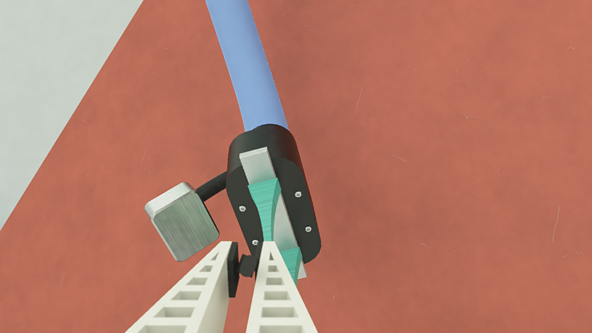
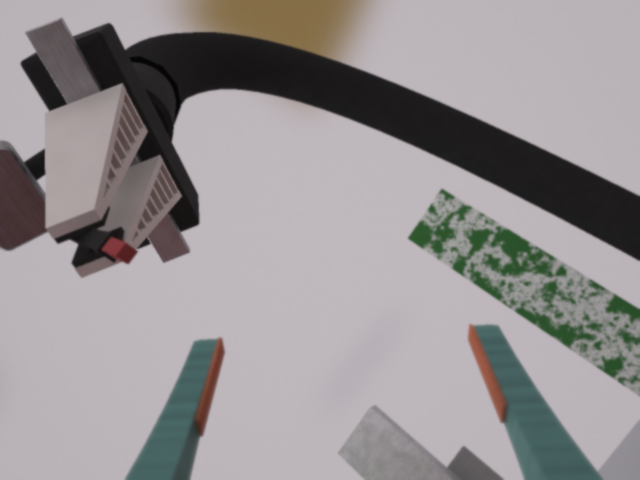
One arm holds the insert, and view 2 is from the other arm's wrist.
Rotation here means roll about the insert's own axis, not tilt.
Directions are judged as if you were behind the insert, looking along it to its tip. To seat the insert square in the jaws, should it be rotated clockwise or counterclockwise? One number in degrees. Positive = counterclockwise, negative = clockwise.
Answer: 20
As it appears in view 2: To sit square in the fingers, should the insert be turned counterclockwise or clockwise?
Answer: Clockwise
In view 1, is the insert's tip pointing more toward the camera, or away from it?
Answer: Away
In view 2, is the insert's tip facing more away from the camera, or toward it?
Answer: Toward
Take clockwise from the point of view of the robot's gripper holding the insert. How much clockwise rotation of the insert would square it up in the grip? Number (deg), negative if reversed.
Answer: -20
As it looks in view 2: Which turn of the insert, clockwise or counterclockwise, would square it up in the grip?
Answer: Clockwise
